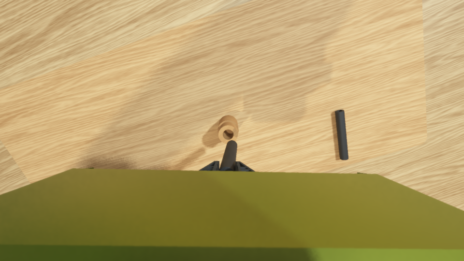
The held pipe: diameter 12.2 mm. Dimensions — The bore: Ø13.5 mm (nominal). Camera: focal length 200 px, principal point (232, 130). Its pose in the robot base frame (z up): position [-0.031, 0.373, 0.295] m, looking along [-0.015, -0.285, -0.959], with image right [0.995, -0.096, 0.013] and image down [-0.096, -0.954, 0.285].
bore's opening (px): (228, 134)
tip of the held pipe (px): (231, 145)
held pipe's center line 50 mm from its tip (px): (228, 161)
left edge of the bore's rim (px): (222, 134)
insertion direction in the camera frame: [-0.01, -0.28, 0.96]
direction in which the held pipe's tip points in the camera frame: [0.05, -0.21, 0.98]
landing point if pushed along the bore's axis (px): (231, 136)

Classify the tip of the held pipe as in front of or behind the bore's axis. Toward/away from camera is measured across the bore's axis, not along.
behind

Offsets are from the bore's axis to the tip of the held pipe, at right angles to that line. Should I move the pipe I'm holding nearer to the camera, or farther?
I should move it nearer.

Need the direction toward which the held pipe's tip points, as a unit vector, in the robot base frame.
[0.06, -0.09, -0.99]

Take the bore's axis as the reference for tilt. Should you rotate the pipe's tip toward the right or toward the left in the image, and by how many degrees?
Toward the left, 4°

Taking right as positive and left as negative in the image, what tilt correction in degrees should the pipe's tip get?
-4°

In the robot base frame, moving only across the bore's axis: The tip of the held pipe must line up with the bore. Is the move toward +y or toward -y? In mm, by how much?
+y, 3.2 mm

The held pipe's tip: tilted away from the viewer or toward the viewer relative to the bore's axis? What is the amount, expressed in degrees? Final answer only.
away, 5 deg

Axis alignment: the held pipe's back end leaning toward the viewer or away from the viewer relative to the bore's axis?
toward

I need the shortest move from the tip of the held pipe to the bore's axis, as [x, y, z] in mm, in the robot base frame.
[-4.3, 3.2, 0.0]

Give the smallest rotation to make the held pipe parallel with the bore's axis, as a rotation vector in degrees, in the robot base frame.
[5, 3, 0]
